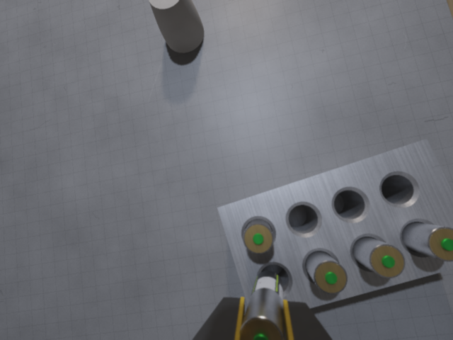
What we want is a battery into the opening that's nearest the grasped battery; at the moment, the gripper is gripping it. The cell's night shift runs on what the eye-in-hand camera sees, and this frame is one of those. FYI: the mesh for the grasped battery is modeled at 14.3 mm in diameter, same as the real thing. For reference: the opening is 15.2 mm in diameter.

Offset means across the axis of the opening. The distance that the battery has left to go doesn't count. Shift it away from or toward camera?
Toward
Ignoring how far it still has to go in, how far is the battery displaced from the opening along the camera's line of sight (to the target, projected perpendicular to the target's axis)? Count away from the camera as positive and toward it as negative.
+1.7 mm
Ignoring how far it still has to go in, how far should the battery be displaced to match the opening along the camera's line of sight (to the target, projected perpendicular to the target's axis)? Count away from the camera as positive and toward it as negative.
-1.7 mm
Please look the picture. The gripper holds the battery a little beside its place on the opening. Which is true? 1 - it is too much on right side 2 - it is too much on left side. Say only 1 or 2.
2
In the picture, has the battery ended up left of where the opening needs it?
Yes
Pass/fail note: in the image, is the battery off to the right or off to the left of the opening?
Off to the left
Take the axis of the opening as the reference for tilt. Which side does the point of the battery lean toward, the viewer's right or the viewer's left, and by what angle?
The viewer's right, 4.6°
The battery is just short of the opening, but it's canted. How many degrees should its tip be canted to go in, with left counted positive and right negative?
+4.6°
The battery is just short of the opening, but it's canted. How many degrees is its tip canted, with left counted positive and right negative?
-4.6°
